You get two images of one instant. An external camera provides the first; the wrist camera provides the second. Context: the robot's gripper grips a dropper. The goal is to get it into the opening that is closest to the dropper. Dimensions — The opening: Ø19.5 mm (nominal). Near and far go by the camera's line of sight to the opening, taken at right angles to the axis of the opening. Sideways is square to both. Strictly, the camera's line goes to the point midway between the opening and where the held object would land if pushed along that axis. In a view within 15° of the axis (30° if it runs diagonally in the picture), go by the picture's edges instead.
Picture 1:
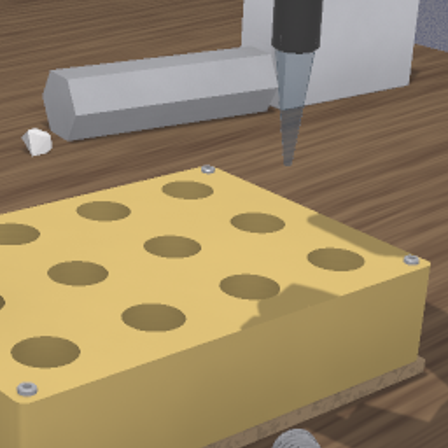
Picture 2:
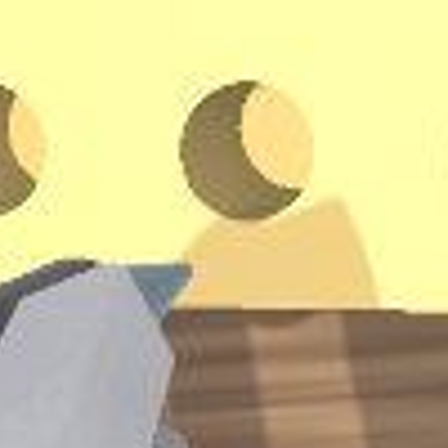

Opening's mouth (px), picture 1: (249, 286)
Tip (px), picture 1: (287, 164)
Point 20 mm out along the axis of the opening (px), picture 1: (254, 228)
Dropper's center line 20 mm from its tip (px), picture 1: (291, 99)
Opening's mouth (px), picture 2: (246, 151)
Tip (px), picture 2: (183, 272)
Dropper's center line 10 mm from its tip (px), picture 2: (157, 286)
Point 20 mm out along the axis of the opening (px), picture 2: (208, 167)
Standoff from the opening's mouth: 42.7 mm
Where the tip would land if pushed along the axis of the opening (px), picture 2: (269, 217)
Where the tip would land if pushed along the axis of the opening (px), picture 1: (276, 294)
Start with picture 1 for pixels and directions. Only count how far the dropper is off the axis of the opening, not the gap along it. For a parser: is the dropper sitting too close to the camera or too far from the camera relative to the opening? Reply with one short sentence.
It is too close to the camera.
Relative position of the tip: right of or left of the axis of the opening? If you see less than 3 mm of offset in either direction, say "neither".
Right
